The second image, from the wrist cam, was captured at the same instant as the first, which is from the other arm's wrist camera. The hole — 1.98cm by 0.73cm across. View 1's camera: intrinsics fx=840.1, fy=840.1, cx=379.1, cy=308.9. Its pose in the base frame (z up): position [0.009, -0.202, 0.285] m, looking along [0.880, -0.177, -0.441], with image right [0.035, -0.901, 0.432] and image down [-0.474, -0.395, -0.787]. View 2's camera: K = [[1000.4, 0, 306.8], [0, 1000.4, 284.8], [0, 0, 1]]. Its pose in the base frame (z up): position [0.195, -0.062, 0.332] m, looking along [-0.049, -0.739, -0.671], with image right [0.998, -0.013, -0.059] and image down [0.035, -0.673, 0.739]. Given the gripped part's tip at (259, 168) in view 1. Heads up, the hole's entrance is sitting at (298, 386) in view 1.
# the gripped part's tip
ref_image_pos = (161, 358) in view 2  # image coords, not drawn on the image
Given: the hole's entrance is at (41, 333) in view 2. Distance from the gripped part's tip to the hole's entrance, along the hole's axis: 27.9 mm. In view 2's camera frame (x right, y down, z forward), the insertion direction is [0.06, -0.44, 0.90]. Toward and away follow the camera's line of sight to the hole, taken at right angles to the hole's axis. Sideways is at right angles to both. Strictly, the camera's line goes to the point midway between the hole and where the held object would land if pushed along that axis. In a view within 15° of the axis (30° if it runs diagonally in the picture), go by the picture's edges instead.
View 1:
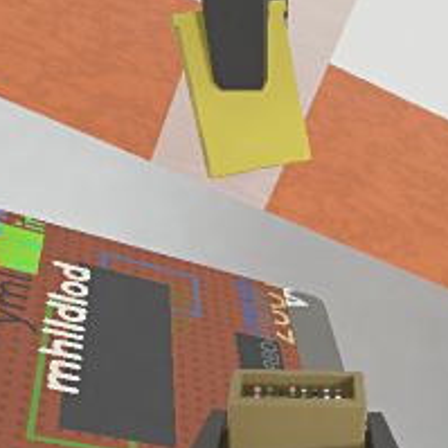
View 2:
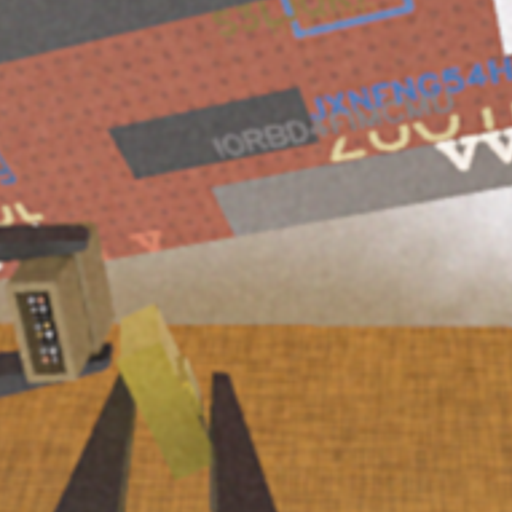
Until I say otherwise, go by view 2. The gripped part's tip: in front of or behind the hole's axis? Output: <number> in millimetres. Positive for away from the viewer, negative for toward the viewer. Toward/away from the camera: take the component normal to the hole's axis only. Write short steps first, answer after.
View 2: tip at (161, 358), hole at (41, 333)
View 1: tip at (259, 168), hole at (298, 386)
Let g be the gap along the axis, d the offset away from view 2's camera, and s the offset to the right in view 2
s ≈ 22.1 mm
In view 2 it looks -6.5 mm out along the axis: 0.56 g + 0.83 d - 0.08 s = -6.5
In view 1 it looks 41.0 mm out along the axis: 0.83 g - 0.31 d + 0.47 s = 41.0
Solving: g = 27.8 mm, d = -24.4 mm
=> -24.4
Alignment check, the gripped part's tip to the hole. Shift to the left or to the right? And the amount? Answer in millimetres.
Left, 22.1 mm
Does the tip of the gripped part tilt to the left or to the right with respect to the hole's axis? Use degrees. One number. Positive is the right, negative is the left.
-5
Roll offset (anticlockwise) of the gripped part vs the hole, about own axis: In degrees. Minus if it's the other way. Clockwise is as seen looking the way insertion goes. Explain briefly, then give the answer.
Across its tip, its midline runs from (144, 366) to (178, 350)
Matched to the hole, that would run from (142, 361) to (180, 355)
So it's rolled about 17° anticlockwise
=> 17
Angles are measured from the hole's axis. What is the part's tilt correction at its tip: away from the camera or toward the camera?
The tip needs 19° toward the camera.
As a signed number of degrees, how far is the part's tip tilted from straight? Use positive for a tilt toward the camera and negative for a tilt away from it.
-19°
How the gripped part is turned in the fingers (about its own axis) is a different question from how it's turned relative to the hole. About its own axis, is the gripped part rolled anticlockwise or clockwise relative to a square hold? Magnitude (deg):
Anticlockwise, 27 degrees
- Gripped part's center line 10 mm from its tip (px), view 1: (248, 115)
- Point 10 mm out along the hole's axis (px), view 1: (299, 336)
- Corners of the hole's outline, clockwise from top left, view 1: (242, 373), (354, 375), (355, 399), (239, 397)
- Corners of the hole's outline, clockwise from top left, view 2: (13, 292), (48, 290), (67, 374), (34, 375)
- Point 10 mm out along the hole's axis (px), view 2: (26, 358)
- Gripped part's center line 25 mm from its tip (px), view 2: (167, 403)
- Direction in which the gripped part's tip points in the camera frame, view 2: [-0.18, -0.20, 0.96]
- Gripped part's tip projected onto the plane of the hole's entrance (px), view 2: (187, 288)
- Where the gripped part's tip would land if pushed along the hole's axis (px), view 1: (259, 298)
